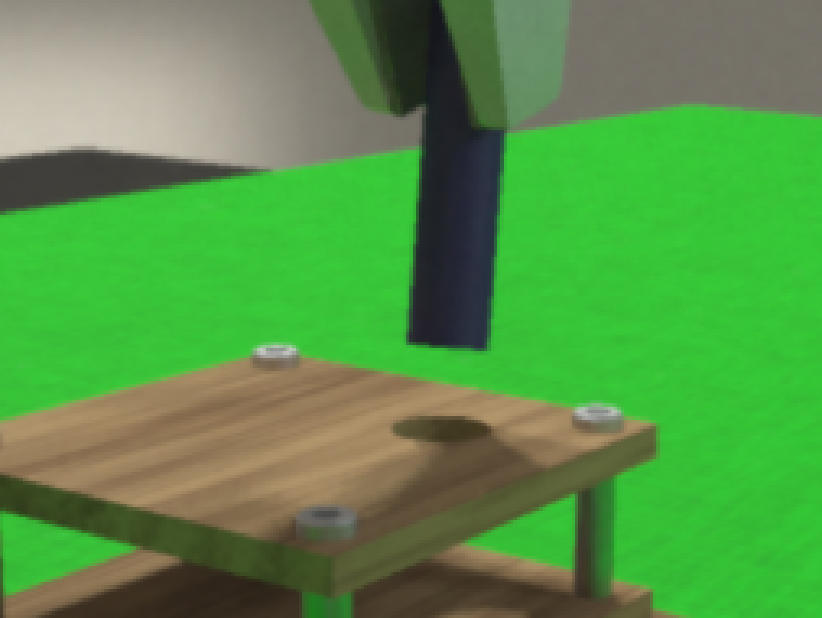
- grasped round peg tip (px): [447, 346]
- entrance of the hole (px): [441, 428]
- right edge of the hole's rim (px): [491, 428]
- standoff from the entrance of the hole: 10.0 mm
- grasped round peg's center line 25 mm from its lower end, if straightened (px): [448, 138]
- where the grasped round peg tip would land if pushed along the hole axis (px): [447, 426]
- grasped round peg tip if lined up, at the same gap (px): [441, 348]
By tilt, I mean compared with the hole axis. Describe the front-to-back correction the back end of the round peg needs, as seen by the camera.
Leaning toward the camera
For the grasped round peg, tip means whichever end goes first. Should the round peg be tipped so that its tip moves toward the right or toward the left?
Its tip should move toward the right.
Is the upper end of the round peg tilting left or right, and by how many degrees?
Right, 4 degrees
